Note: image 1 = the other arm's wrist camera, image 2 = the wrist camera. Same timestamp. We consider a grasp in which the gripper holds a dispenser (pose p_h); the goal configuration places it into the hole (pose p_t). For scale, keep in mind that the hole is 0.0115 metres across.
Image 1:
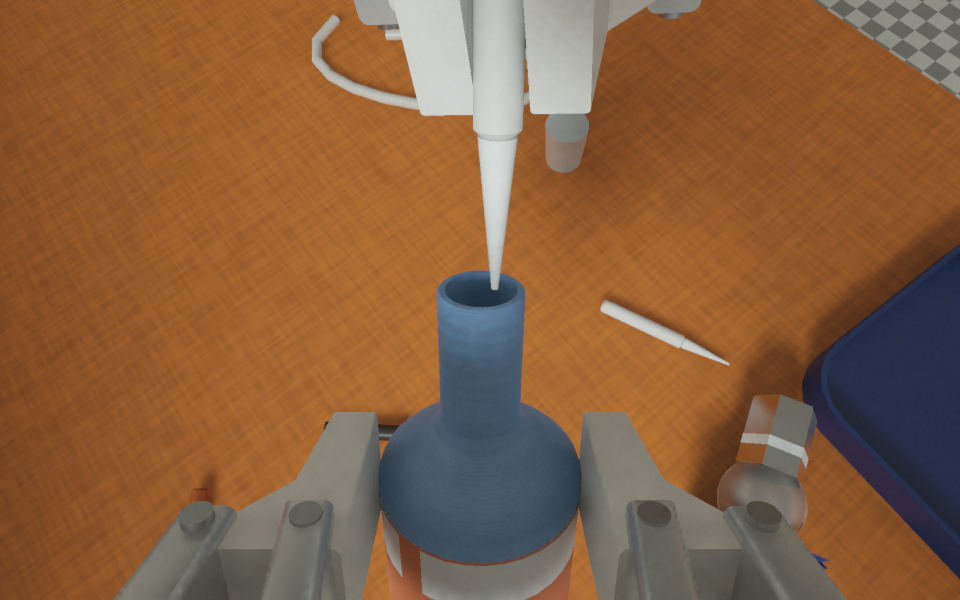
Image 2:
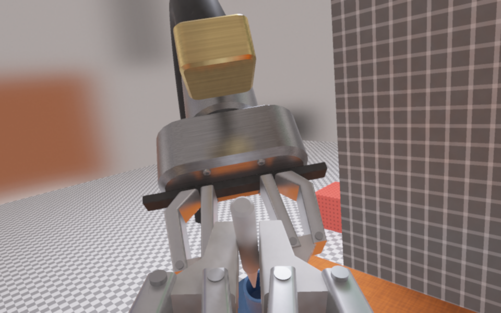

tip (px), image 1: (494, 288)
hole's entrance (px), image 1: (481, 289)
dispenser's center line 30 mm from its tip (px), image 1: (498, 90)
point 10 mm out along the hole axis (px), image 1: (481, 230)
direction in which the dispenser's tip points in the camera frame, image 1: [0.00, 0.87, 0.49]
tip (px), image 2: (254, 286)
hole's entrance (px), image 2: (259, 285)
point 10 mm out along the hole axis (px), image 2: (258, 277)
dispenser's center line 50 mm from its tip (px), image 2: (246, 235)
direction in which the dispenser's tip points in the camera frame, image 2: [0.06, 0.64, 0.76]
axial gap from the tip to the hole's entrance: 0.2 mm
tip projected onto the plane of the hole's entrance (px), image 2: (254, 286)
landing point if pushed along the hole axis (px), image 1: (494, 289)
